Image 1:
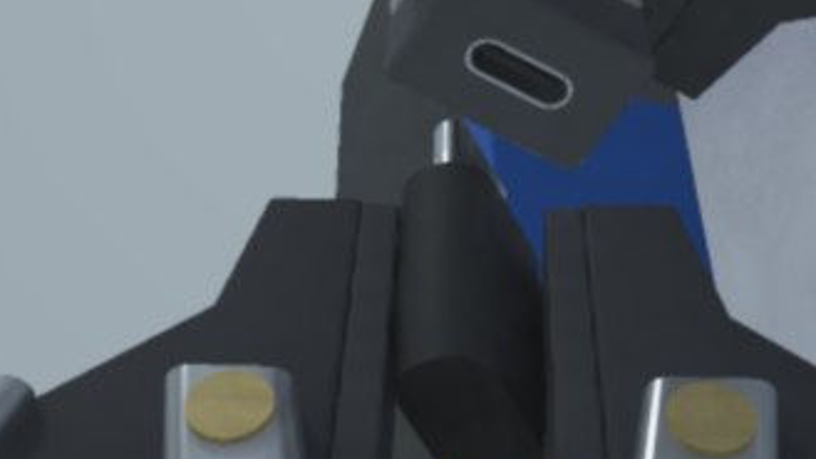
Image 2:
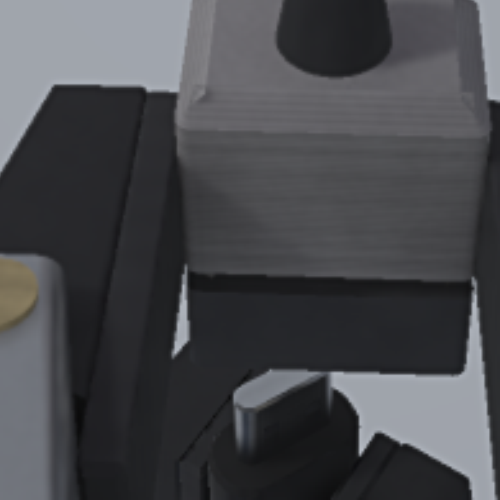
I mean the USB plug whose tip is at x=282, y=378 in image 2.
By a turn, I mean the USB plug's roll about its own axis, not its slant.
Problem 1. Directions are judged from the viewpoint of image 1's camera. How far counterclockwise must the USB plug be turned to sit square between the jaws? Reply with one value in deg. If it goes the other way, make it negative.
-26
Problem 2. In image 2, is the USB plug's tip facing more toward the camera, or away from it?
toward
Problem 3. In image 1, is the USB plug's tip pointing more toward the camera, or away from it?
away
